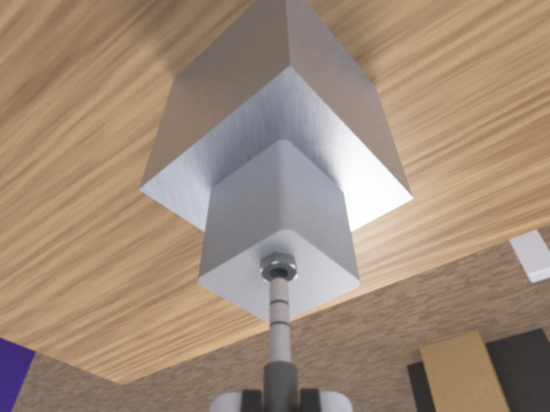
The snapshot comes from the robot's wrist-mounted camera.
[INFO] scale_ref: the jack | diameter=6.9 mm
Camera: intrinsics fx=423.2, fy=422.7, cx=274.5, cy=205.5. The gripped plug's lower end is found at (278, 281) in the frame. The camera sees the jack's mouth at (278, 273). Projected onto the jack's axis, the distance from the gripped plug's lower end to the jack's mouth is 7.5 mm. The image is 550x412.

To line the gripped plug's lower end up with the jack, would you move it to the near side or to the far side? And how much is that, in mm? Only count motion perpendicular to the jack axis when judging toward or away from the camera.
Far side, 5.9 mm
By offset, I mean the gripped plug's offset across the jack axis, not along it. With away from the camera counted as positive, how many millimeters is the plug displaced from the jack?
-5.9 mm
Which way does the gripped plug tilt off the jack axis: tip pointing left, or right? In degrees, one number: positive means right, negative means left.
0
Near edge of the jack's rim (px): (278, 267)
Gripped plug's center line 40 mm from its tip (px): (280, 404)
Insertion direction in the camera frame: [-0.01, -0.71, 0.70]
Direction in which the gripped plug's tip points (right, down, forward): [-0.01, -0.71, 0.70]
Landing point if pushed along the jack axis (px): (278, 263)
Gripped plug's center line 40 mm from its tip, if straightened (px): (280, 404)
